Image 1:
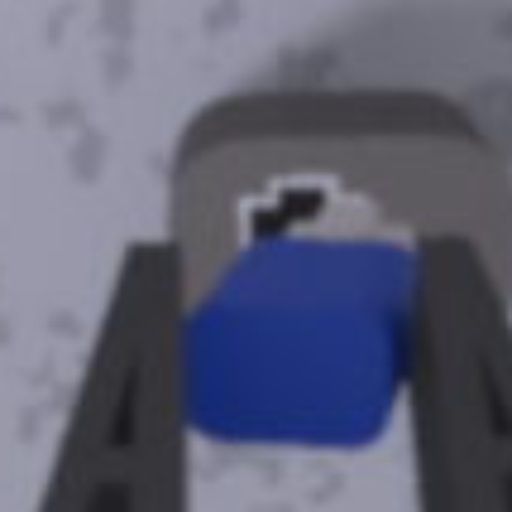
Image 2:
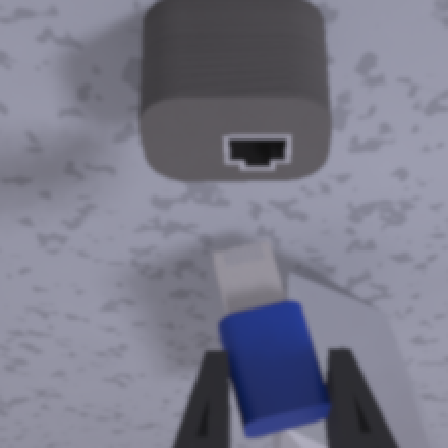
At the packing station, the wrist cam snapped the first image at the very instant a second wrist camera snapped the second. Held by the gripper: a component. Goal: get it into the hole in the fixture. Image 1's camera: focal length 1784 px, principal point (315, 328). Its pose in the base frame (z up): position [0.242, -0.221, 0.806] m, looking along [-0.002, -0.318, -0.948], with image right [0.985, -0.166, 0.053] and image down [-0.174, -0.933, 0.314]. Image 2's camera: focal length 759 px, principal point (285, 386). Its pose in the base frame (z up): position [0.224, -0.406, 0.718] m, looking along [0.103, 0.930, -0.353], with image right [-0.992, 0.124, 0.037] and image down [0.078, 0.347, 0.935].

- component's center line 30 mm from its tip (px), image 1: (300, 349)
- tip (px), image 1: (354, 255)
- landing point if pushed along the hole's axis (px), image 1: (339, 198)

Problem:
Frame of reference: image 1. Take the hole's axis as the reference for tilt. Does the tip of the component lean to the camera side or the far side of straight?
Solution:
It leans to the far side, by 3°.

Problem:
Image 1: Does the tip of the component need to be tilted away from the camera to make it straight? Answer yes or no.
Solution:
no
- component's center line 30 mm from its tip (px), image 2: (278, 386)

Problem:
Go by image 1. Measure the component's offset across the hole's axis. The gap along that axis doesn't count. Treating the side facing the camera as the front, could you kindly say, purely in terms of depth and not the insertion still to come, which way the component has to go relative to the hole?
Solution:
Toward the back

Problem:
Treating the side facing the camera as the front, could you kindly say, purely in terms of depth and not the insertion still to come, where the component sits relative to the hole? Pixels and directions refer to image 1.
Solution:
In front of it
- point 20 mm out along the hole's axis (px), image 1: (313, 289)

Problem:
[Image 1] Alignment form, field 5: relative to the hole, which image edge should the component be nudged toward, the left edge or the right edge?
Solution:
Left edge

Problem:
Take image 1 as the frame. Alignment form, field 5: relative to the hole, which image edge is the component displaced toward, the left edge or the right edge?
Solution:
Right edge
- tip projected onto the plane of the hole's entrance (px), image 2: (239, 162)
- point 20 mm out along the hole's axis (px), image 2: (260, 231)

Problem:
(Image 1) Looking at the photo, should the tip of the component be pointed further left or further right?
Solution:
It should be pointed further left.
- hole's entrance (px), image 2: (257, 149)
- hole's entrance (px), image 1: (304, 236)
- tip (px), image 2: (241, 254)

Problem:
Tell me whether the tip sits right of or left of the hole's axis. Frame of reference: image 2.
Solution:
left

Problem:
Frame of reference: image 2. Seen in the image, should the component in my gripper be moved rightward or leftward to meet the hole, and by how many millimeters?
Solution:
Rightward, 4 mm
